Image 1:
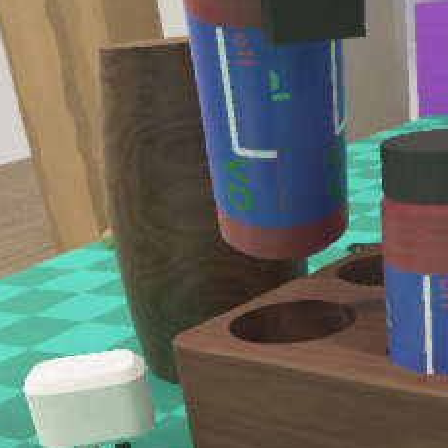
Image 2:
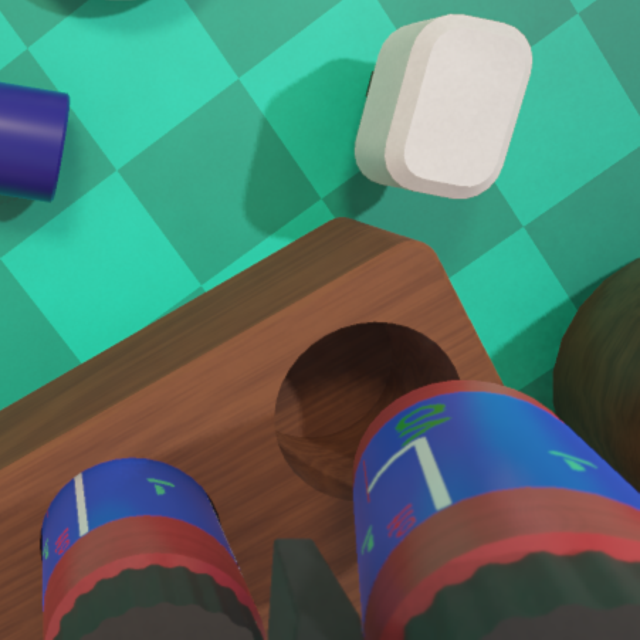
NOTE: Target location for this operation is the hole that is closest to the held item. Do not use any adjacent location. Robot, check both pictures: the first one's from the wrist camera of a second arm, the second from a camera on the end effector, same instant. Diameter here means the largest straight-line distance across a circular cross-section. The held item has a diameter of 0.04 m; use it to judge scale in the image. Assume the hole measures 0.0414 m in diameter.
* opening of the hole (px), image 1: (292, 320)
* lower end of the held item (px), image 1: (285, 226)
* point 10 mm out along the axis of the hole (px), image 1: (289, 289)
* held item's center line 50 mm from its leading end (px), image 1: (268, 60)
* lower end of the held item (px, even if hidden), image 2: (464, 482)
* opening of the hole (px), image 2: (368, 413)
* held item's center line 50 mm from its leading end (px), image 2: (519, 595)
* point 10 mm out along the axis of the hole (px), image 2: (387, 430)
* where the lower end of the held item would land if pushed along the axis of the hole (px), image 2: (405, 431)
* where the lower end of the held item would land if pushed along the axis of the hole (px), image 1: (295, 311)
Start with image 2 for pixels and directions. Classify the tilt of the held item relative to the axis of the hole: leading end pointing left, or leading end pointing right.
right
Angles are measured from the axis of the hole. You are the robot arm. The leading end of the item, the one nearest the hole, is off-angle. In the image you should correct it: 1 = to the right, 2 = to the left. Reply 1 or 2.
2
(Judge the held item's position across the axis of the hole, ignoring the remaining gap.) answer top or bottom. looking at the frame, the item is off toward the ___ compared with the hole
bottom
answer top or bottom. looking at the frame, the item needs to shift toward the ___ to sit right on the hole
top
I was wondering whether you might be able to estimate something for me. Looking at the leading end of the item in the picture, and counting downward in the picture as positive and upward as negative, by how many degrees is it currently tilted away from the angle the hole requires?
+5°
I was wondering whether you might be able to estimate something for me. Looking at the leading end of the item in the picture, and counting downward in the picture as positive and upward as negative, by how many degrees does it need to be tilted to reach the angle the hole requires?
-5°
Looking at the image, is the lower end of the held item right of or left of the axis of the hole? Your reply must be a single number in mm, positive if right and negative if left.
8.2
